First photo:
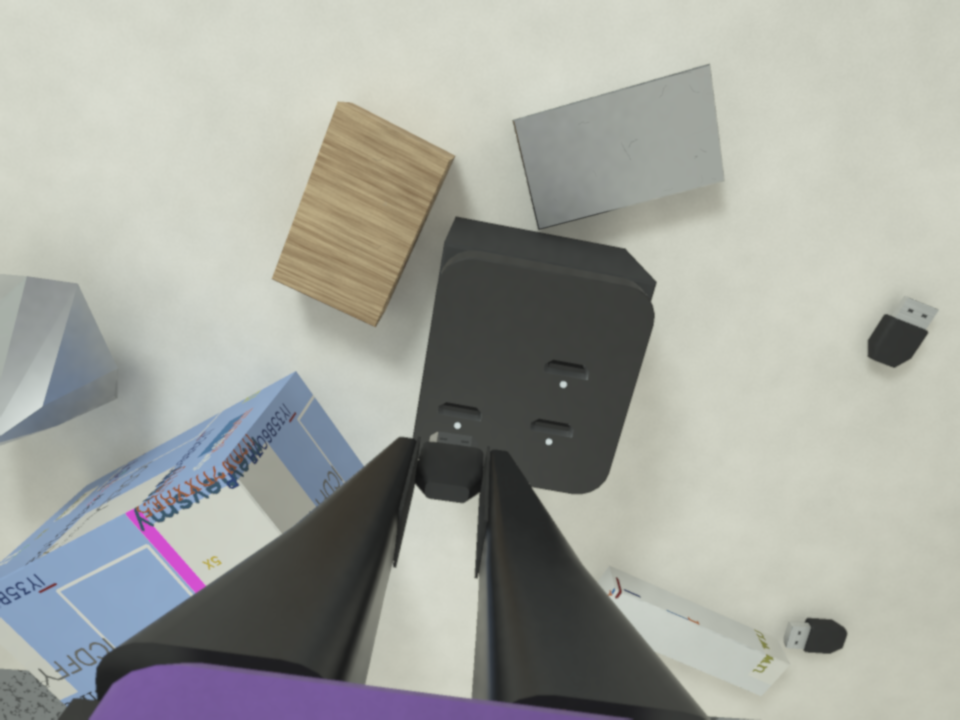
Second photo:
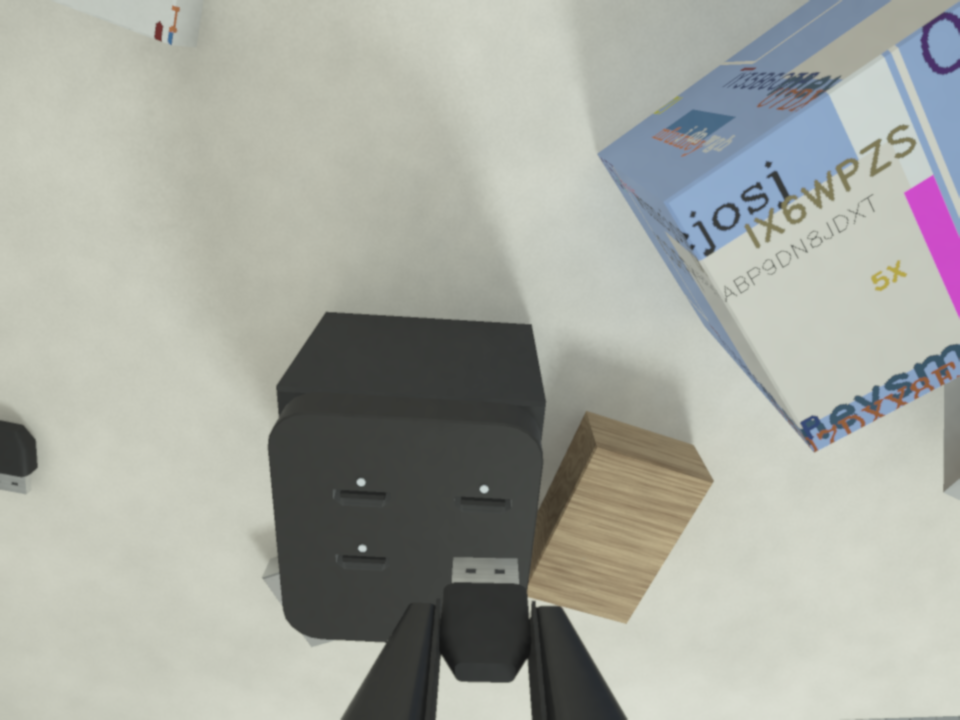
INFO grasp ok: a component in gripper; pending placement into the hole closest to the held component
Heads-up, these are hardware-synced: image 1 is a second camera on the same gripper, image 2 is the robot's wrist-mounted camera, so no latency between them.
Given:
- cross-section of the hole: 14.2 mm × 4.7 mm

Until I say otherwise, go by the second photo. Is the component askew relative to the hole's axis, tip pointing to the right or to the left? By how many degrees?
0.0°

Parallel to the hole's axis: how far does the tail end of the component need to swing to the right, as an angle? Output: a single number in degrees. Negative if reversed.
0.0

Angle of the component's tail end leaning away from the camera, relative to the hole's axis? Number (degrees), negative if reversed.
0.0

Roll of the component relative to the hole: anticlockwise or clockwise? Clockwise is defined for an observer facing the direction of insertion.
Anticlockwise
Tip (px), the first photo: (454, 440)
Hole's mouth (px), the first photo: (460, 411)
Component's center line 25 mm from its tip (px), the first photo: (447, 487)
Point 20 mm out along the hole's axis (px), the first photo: (456, 441)
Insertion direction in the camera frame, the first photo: [0.03, -0.36, 0.93]
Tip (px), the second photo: (485, 565)
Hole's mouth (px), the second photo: (482, 505)
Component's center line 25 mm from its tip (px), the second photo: (485, 661)
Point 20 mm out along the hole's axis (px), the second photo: (482, 562)
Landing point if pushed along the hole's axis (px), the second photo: (485, 507)
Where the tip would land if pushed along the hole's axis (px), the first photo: (458, 409)
